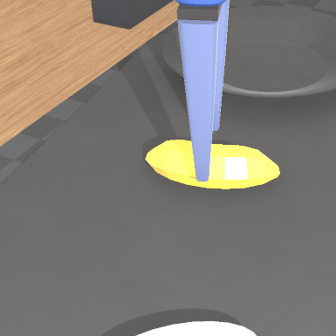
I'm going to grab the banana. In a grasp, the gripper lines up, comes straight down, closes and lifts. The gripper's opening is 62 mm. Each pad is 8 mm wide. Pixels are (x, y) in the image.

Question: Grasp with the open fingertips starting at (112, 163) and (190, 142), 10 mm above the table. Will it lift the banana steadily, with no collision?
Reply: No.
